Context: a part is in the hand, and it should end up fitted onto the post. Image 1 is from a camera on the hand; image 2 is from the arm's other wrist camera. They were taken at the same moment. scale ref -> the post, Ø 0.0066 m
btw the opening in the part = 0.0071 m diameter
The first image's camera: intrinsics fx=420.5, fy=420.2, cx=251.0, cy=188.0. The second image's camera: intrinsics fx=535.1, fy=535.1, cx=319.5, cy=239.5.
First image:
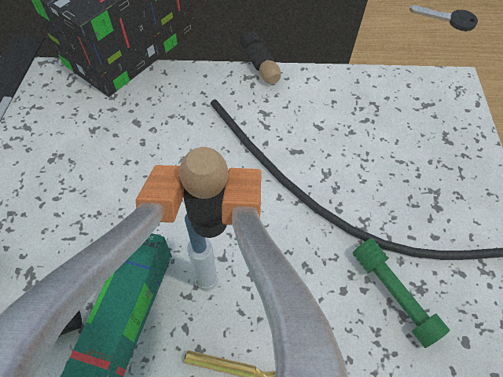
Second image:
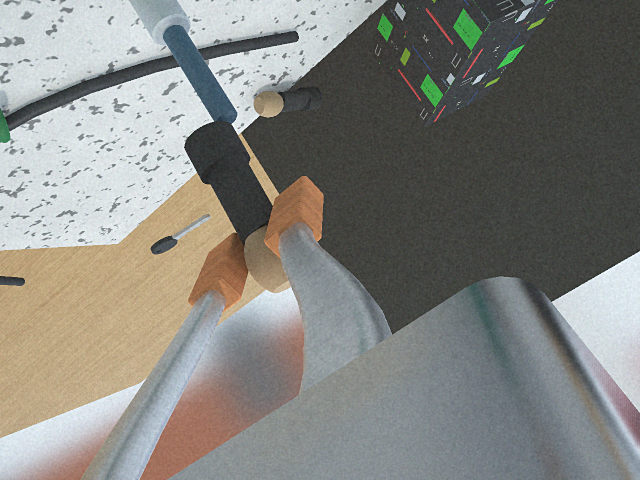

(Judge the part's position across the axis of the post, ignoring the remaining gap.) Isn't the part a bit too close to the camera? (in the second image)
No

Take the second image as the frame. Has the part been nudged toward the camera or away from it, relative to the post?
Away from it

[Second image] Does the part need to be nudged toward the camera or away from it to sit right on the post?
Toward it

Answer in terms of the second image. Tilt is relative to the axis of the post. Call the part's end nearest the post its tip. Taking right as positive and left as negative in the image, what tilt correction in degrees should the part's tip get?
-2°

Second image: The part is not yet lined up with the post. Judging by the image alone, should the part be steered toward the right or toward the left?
Toward the right

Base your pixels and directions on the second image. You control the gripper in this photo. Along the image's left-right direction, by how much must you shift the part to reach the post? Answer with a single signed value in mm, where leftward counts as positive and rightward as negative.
-6.7 mm

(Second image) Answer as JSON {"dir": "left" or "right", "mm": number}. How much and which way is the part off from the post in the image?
{"dir": "left", "mm": 6.7}
